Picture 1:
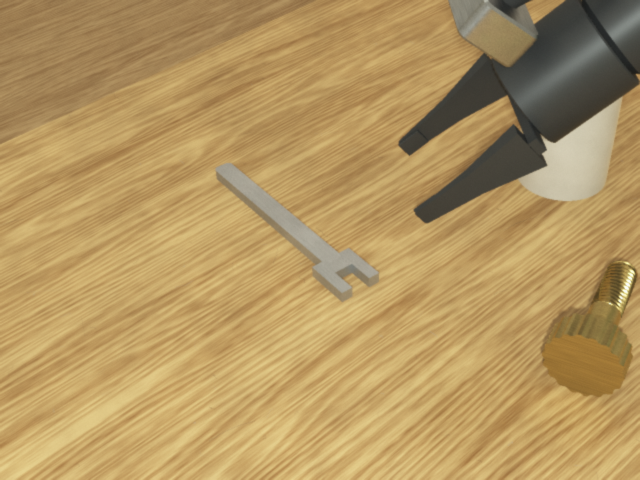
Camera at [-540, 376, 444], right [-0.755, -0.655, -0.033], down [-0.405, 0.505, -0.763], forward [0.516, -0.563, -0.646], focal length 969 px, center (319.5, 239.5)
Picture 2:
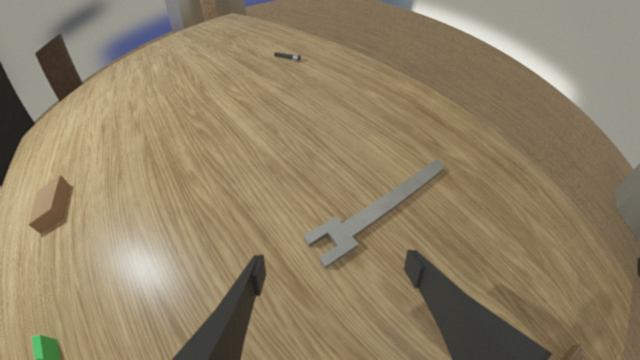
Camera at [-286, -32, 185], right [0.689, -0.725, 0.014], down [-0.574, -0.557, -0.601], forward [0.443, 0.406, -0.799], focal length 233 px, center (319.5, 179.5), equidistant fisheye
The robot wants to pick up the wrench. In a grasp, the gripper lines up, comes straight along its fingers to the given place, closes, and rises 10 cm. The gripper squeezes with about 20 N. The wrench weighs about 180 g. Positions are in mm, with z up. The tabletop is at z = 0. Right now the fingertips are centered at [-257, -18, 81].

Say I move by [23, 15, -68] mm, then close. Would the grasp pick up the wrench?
No.

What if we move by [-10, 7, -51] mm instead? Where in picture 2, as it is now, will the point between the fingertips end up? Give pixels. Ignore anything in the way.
[312, 288]

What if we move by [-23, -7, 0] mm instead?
[312, 309]

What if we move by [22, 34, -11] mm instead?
[316, 203]

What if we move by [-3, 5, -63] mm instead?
[321, 287]

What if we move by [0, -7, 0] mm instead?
[348, 274]

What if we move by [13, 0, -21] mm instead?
[349, 259]

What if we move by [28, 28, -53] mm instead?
[328, 232]

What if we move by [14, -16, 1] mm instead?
[382, 263]
